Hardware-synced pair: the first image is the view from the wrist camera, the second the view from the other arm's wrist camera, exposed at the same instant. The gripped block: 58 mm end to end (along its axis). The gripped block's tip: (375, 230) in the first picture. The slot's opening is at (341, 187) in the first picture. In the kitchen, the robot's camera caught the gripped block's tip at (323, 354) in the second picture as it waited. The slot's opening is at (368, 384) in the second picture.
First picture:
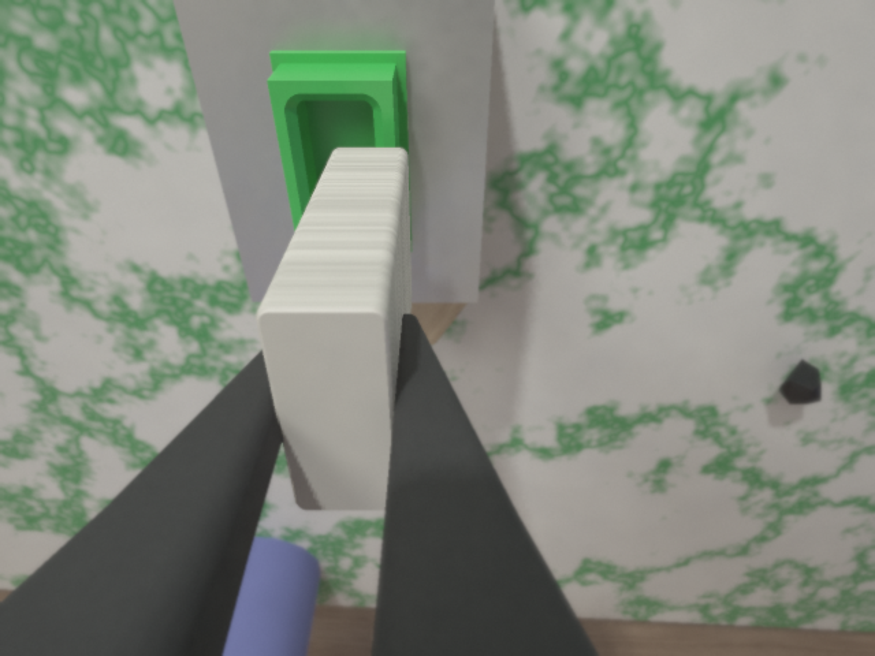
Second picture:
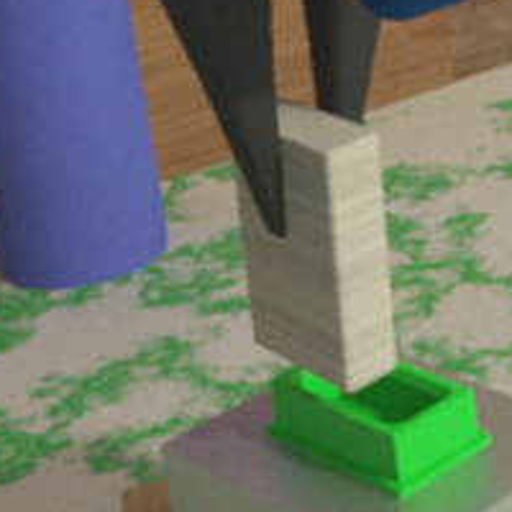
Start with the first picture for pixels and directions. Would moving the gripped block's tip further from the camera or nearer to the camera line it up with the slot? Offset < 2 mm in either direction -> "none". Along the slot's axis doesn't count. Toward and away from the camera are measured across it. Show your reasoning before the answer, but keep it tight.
The first picture: tip at (375, 230), slot at (341, 187)
The second picture: tip at (323, 354), slot at (368, 384)
Let g be the gap along the axis, d the offset away from the first picture's camera, and s the offset to the right in the first picture
s ≈ 9.0 mm
In the first picture it looks 6.2 mm out along the axis: 0.46 g + 0.88 d - 0.07 s = 6.2
In the second picture it looks 8.5 mm out along the axis: 0.88 g + 0.44 d - 0.16 s = 8.5
Solving: g = 10.0 mm, d = 2.5 mm
Answer: nearer

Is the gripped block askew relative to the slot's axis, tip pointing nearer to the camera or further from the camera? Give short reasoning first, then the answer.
Tip at (375, 230)
50 mm back along its center line: (343, 383)
If it were straight, that would be at (343, 406)
The difference has a component of 21.2 px nearer to the camera
At about 4.83 px/mm, that's 21.2 / 4.83 = 4.4 mm
Its tail end leans asin(4.4 / 50) = 5° that way, so its tip points further from the camera
Answer: further
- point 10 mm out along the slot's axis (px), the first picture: (335, 208)
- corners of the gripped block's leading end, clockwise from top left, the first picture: (333, 149), (405, 149), (410, 299), (348, 299)
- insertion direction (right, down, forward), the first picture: [0.01, -0.64, 0.77]
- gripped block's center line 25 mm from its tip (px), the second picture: (314, 258)
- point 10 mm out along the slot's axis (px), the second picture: (363, 346)
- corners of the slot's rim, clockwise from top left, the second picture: (294, 377), (345, 351), (446, 392), (395, 421)
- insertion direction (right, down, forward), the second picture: [0.09, 0.95, 0.29]
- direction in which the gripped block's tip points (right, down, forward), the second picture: [0.03, 0.94, 0.35]
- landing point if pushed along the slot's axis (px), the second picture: (329, 393)
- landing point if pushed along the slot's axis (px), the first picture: (379, 207)

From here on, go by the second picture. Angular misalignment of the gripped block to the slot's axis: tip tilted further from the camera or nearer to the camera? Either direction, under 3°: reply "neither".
further

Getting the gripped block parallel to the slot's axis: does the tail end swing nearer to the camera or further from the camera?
further
